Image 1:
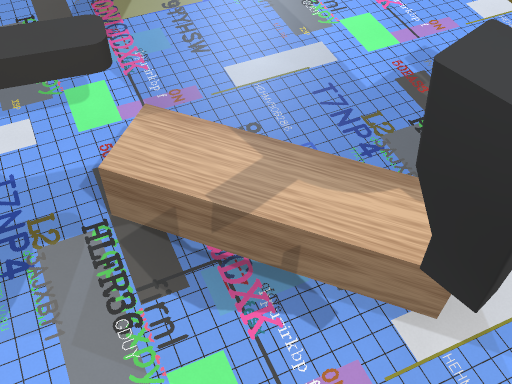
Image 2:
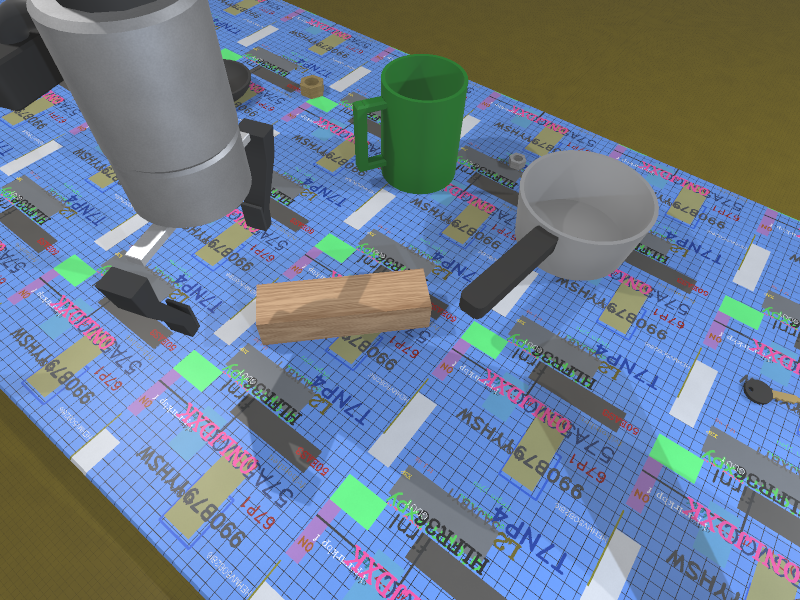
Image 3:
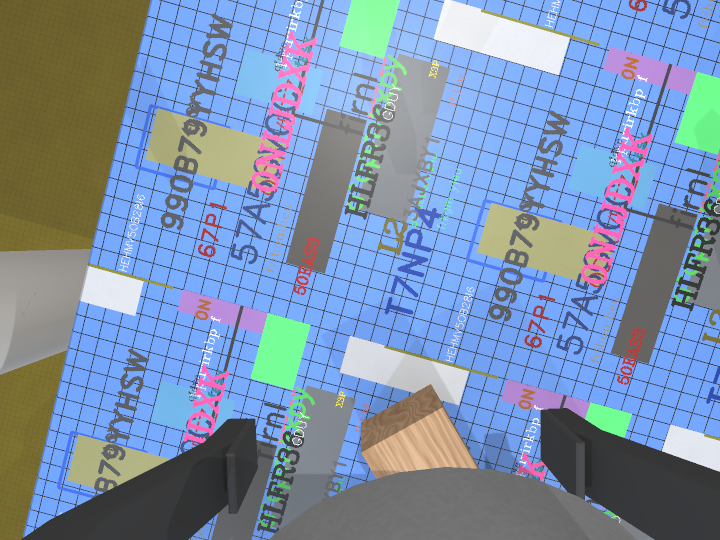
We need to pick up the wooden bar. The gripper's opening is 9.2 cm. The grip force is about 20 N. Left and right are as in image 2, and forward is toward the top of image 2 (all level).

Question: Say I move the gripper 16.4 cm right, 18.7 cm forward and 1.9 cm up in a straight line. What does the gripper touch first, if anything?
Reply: The mug
